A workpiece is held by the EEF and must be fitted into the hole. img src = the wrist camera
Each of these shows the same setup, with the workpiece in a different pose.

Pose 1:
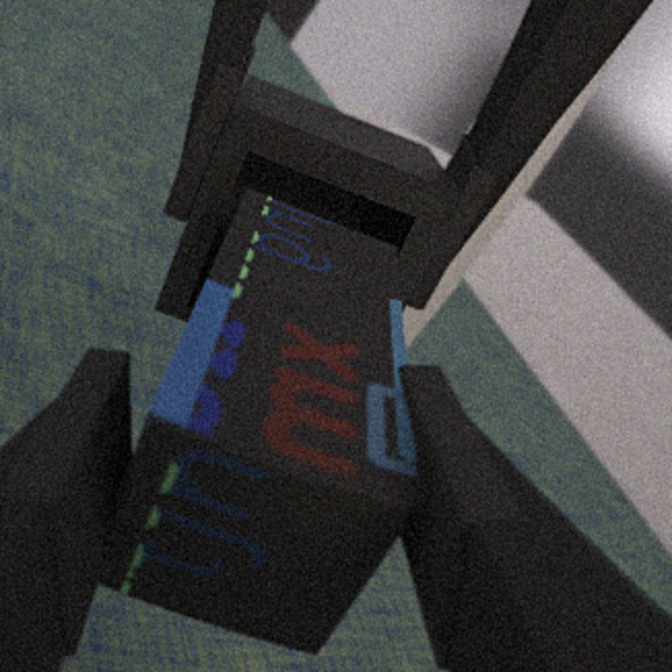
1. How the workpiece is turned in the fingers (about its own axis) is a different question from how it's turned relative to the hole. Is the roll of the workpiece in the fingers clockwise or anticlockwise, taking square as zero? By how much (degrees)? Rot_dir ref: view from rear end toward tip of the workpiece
clockwise, 18°

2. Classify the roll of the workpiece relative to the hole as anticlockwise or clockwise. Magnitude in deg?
anticlockwise, 1°

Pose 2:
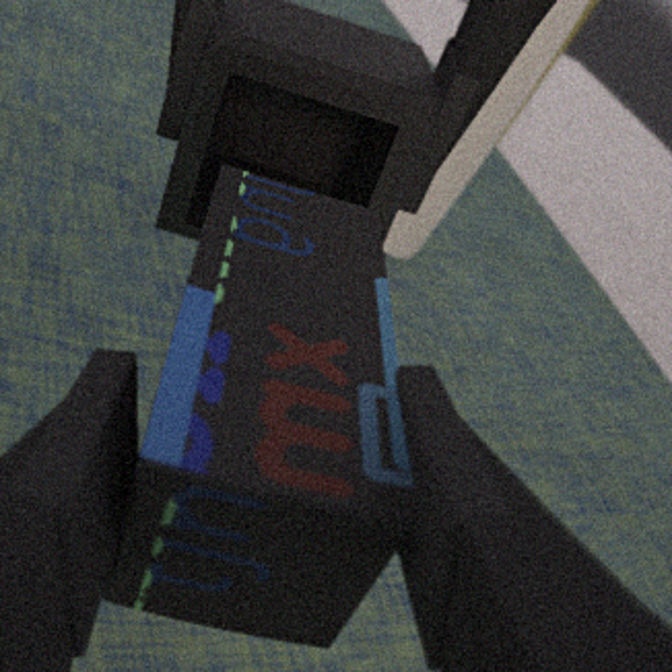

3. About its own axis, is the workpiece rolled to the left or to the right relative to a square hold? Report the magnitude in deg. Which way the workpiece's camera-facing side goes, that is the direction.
right, 14°

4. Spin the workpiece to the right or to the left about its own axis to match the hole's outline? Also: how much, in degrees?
0°

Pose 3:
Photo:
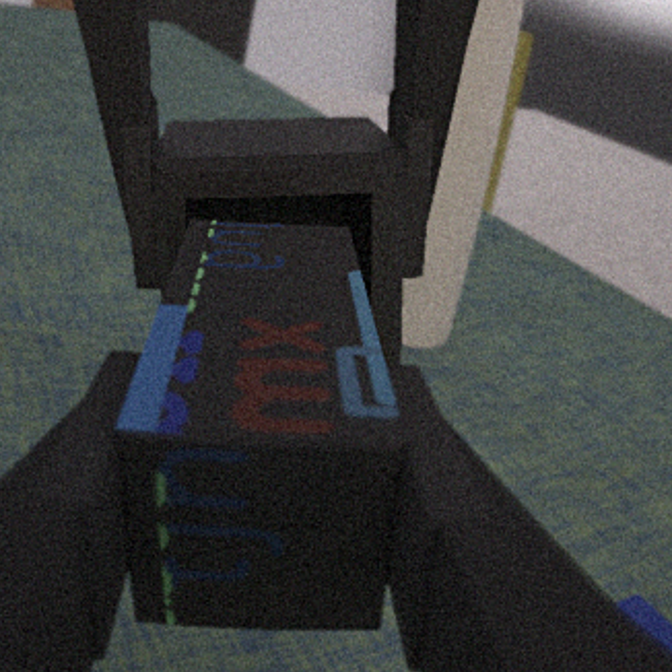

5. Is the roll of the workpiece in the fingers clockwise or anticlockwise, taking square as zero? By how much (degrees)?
0°

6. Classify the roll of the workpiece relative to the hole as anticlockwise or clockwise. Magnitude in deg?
clockwise, 4°
